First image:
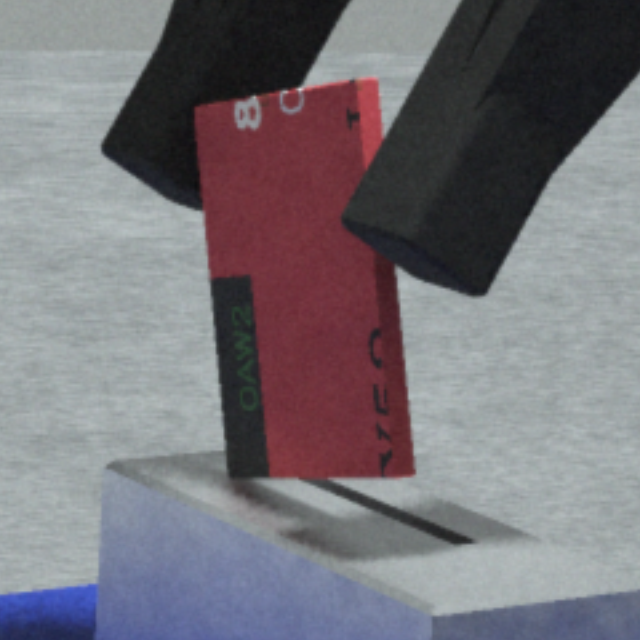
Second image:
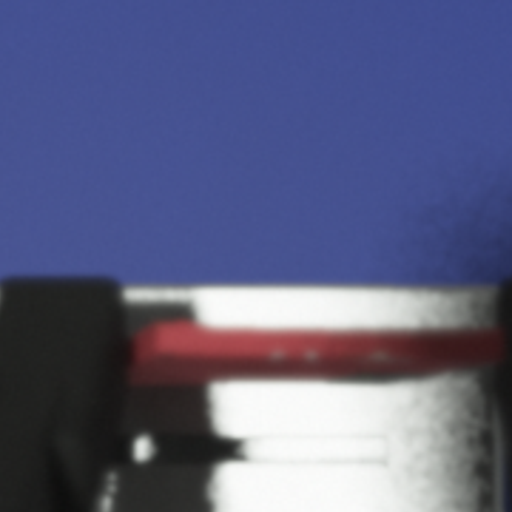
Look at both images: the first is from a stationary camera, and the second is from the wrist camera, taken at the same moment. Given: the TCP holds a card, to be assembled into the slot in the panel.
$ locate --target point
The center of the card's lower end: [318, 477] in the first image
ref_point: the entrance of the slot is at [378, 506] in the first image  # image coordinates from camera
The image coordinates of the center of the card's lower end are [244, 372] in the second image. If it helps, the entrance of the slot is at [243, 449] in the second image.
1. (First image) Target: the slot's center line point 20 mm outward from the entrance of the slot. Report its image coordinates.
[393, 271]
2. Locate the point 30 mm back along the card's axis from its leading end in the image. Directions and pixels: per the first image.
[284, 116]
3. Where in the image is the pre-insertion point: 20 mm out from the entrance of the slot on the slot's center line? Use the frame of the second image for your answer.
[229, 445]
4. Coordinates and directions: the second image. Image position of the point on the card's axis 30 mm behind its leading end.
[328, 343]
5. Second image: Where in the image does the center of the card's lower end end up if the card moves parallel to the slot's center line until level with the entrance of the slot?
[245, 374]
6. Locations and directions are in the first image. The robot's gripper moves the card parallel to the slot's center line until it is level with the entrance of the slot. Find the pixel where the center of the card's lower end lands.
[316, 512]
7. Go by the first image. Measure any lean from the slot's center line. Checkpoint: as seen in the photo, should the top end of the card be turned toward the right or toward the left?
right
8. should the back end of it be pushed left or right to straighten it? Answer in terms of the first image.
right
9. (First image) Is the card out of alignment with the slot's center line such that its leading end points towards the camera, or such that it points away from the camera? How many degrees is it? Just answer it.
towards, 10.8 degrees
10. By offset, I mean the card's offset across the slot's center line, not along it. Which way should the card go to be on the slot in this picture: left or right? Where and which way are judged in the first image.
right
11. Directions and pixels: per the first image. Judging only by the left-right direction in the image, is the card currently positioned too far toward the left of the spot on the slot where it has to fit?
Yes
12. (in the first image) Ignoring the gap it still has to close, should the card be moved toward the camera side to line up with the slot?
No
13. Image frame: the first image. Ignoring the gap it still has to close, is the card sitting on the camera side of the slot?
Yes
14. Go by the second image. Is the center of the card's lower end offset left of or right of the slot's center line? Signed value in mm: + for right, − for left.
0.2
